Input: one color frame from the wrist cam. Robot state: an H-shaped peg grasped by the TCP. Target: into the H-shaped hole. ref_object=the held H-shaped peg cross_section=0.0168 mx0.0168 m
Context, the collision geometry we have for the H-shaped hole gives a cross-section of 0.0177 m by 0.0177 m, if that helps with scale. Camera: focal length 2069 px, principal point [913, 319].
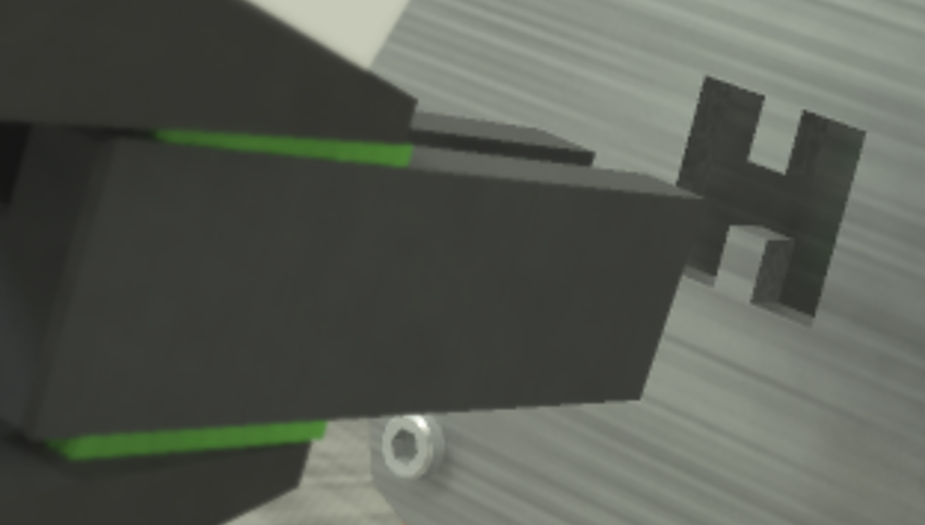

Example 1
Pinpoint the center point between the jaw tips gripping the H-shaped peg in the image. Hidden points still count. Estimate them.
[276, 250]

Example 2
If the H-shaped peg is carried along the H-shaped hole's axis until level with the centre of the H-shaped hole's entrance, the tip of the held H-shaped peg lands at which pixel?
[736, 263]

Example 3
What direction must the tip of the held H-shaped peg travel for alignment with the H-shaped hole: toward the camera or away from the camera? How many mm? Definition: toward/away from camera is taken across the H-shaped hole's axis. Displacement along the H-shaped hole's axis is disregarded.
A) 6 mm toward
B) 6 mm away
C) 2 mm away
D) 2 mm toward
D

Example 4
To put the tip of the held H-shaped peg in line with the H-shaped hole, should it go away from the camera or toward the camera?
Toward

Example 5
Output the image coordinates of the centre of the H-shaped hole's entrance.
[757, 200]

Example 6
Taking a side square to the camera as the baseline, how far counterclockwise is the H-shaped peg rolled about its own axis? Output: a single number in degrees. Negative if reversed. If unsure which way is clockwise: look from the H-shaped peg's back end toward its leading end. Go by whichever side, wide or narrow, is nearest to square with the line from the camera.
-18

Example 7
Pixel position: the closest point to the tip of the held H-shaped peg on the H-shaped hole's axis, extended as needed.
[614, 192]

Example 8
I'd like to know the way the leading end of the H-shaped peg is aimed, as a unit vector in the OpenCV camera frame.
[0.42, 0.00, 0.91]

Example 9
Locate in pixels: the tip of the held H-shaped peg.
[592, 262]

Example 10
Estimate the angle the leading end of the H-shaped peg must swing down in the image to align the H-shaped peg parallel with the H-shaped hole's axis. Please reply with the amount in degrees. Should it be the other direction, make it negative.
-1

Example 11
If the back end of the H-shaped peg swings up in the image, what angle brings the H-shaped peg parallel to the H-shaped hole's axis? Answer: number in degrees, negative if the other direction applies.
-1

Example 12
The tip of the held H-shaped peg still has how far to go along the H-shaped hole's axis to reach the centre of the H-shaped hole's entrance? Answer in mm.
20 mm

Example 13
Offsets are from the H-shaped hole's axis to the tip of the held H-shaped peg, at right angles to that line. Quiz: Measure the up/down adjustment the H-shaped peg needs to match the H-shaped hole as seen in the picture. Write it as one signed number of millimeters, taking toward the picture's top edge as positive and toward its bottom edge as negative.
+6 mm

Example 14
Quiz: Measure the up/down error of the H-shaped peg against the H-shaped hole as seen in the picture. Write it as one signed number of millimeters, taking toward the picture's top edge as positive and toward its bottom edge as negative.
-6 mm

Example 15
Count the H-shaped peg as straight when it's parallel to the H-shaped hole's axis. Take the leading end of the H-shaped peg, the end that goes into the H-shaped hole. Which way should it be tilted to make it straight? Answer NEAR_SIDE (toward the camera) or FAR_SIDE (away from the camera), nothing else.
NEAR_SIDE
